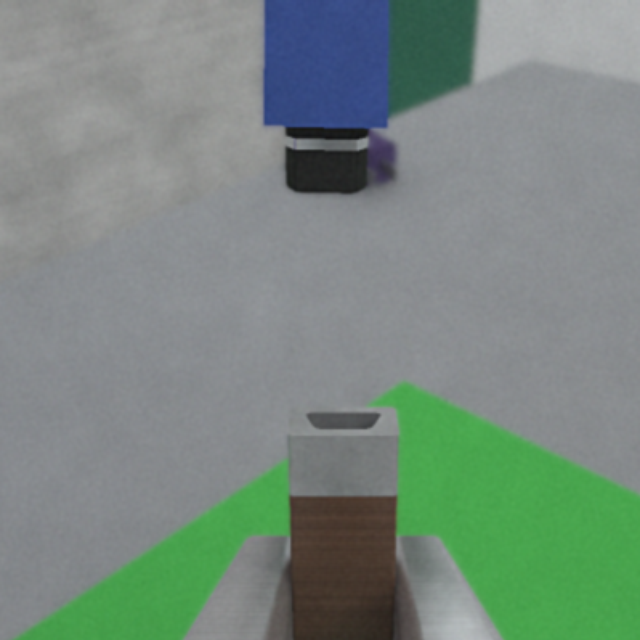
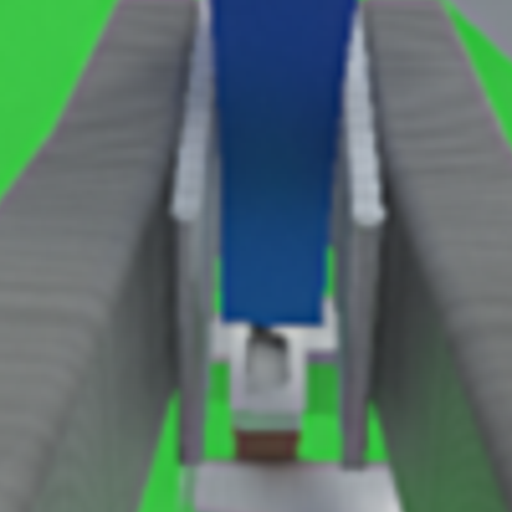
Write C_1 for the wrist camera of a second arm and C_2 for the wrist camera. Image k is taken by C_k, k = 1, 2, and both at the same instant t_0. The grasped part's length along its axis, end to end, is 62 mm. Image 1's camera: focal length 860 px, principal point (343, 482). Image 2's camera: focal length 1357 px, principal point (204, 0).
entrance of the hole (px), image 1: (343, 420)
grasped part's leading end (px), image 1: (325, 190)
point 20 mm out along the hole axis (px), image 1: (343, 207)
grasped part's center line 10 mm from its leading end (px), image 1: (326, 61)
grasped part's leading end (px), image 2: (272, 295)
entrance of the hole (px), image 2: (267, 359)
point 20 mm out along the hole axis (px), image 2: (268, 285)
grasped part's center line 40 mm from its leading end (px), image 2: (280, 52)
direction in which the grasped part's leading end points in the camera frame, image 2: [0.03, 0.57, 0.82]
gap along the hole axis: 21.4 mm
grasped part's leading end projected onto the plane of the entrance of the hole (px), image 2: (271, 374)
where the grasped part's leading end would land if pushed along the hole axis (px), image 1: (327, 422)

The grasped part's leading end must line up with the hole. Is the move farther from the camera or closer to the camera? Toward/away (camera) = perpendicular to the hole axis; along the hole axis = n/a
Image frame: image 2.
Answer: farther

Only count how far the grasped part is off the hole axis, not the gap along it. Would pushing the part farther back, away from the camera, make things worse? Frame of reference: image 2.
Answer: No

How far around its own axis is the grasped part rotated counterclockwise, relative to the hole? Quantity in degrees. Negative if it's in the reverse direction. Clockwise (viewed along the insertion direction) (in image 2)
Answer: 0

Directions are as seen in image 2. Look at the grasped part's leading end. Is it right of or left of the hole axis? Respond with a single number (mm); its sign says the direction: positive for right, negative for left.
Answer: 0.4

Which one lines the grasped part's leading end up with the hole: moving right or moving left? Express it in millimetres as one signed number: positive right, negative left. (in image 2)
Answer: -0.4

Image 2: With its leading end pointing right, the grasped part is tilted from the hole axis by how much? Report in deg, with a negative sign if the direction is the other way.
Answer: 0

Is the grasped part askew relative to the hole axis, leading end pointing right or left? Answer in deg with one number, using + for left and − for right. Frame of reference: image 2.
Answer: 0

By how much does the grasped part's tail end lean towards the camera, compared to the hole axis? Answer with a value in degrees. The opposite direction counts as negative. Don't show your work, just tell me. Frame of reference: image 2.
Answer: -1

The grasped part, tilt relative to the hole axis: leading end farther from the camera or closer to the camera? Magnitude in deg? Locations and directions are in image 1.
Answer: 0°
